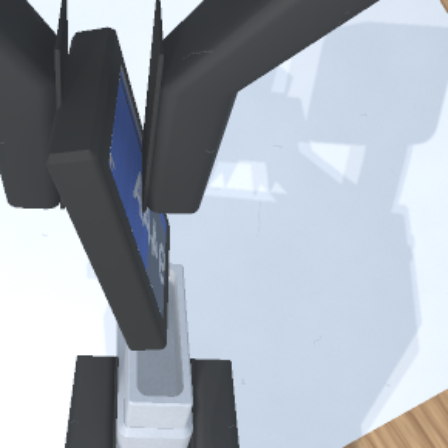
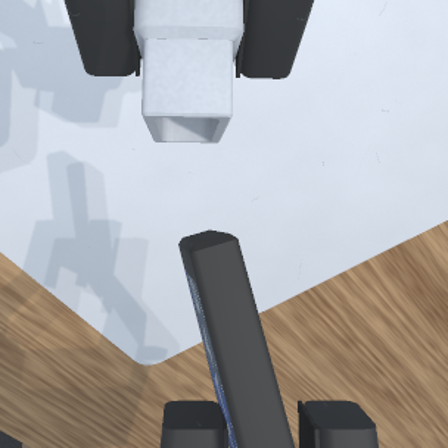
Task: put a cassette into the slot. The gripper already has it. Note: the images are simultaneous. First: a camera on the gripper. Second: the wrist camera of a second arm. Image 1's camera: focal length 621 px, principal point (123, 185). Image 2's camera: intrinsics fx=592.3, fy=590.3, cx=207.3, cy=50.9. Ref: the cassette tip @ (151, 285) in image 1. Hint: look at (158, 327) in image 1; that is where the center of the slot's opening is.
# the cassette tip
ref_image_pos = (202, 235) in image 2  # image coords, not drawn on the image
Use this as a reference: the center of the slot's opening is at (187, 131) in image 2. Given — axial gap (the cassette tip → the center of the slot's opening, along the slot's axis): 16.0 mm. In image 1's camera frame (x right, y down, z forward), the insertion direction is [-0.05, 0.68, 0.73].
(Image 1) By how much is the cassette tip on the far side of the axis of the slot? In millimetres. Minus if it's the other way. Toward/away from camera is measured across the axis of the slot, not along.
-1.0

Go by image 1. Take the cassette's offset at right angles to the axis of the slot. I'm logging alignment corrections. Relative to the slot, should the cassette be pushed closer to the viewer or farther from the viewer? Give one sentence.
It should be pushed farther from the viewer.

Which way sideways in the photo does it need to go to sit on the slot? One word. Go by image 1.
right

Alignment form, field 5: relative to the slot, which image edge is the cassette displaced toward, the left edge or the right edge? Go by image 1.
Left edge

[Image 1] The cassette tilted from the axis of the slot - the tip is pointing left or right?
right

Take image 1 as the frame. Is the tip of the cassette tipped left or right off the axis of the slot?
right

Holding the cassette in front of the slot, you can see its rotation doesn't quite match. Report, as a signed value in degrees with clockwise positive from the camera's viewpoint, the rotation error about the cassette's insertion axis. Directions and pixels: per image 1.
+4 degrees

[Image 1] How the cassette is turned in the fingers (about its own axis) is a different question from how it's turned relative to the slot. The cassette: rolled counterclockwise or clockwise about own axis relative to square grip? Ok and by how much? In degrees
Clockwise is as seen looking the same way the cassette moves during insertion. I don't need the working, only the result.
clockwise, 4°

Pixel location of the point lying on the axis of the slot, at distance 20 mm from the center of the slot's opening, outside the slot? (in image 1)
(167, 270)

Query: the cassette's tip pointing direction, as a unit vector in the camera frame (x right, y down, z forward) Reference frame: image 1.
[0.22, 0.67, 0.71]

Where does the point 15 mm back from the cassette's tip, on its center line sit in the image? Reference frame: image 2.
(229, 338)

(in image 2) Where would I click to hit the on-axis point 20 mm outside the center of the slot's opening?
(184, 263)

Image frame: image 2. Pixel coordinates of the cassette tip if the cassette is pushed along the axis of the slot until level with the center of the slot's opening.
(203, 131)

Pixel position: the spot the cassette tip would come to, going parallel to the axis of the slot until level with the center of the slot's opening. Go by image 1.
(145, 329)

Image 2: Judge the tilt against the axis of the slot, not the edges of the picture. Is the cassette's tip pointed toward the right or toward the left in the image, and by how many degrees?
Toward the left, 16°

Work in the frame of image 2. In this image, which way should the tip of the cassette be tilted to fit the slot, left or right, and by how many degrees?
Right, 16 degrees
